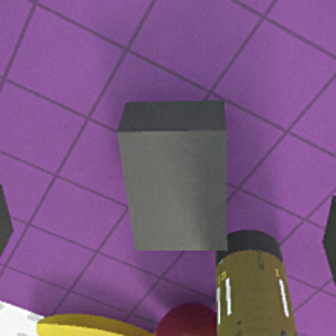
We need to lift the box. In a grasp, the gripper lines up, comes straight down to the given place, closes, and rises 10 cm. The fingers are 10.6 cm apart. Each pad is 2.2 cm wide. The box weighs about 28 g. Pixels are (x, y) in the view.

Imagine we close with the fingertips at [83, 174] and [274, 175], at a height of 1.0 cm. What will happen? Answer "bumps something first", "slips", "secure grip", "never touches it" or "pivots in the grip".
secure grip
